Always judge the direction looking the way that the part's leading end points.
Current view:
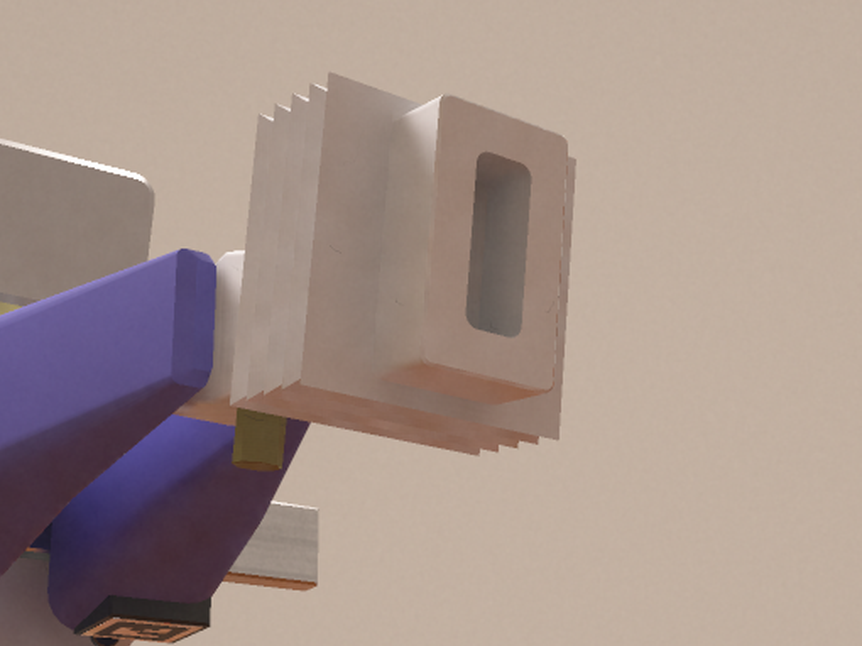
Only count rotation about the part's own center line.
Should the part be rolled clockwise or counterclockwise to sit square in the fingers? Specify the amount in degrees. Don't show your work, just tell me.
0°
